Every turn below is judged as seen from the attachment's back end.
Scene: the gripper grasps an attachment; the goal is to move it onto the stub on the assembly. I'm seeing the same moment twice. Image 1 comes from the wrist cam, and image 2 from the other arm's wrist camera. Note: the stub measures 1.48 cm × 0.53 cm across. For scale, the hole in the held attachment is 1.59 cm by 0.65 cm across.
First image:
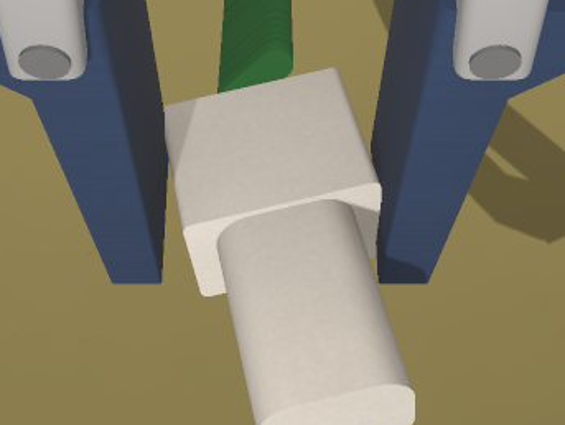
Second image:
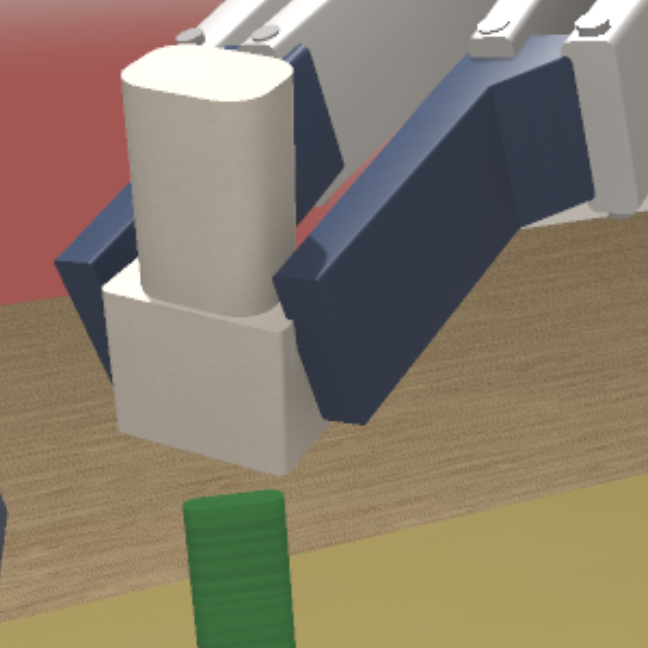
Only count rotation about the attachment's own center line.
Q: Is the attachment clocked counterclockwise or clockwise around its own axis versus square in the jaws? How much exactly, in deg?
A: 6.3° counterclockwise
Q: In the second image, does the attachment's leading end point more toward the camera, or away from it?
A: away
